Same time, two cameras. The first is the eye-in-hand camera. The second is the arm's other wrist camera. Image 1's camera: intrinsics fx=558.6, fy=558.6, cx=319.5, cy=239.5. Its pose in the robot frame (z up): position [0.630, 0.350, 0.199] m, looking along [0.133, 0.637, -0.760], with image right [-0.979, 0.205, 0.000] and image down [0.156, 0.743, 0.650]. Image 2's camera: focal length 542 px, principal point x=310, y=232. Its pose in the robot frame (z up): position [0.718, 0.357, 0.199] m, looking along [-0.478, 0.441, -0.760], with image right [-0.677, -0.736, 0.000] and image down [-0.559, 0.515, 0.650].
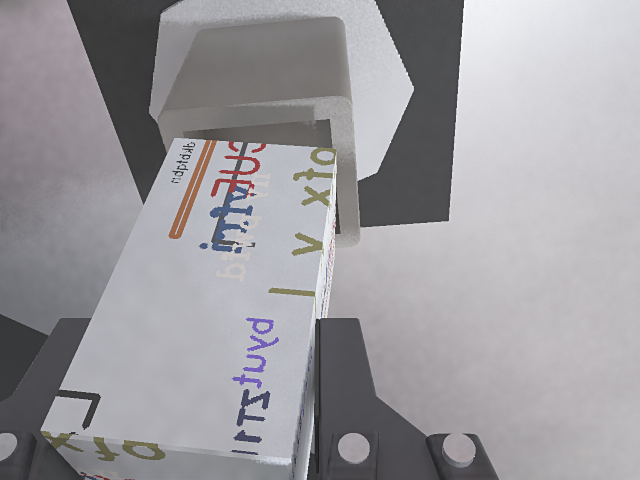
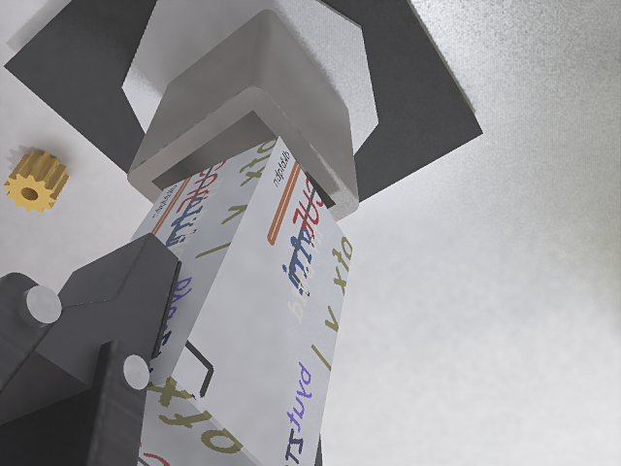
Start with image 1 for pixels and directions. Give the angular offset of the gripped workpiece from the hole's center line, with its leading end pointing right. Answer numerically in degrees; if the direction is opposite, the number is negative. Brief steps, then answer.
Leading end at x=262, y=200
50 mm back along its center line: x=213, y=385
If it were straight, that would be at x=240, y=367
The difference has a component of 24.6 px left
At about 5.5 px/mm, that's 24.6 / 5.5 = 4.5 mm
Its tail end leans asin(4.5 / 50) = 5° that way, so its leading end points right
Answer: 5

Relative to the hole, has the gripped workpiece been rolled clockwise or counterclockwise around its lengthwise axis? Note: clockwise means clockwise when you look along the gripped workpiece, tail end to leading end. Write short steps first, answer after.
Across its leading end, its midline runs from x=191, y=195 to x=333, y=206
Matched to the hole, that would run from x=193, y=200 to x=333, y=201
So it's rolled about 5° clockwise
Answer: clockwise

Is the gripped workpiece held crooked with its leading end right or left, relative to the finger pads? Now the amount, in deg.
right, 6 degrees

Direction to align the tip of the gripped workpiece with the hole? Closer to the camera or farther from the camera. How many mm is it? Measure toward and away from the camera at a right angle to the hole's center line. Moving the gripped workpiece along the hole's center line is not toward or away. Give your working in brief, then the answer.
Image 1: leading end at x=262, y=200, hole at x=267, y=186
Image 2: leading end at x=259, y=217, hole at x=245, y=192
Let g be the gap along the axis, d the offset away from image 1's camera, and s the offset to the right in image 1
s ≈ -0.8 mm
In image 1 it looks 3.7 mm out along the axis: 0.58 g + 0.81 d = 3.7
In image 2 it looks 4.6 mm across the axis (right is positive): -0.84 d + 0.54 s = 4.6
Solving: g = 14.7 mm, d = -6.0 mm
Answer: farther, 6.0 mm

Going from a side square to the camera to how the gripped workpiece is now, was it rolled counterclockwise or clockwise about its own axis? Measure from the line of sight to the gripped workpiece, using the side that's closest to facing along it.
counterclockwise

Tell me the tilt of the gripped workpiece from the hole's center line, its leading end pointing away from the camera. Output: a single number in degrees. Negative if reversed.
-9

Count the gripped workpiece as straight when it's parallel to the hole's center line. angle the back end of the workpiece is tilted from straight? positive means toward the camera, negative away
-9°
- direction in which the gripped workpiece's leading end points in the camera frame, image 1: [0.11, -0.74, 0.66]
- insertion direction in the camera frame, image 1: [0.00, -0.65, 0.76]
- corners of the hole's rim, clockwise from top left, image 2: x=151, y=181, x=253, y=109, x=336, y=204, x=239, y=259
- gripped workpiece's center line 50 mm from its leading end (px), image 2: x=195, y=372
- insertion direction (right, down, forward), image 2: [0.00, -0.65, 0.76]
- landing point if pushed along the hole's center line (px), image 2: x=263, y=184
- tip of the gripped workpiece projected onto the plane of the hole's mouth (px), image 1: x=266, y=167
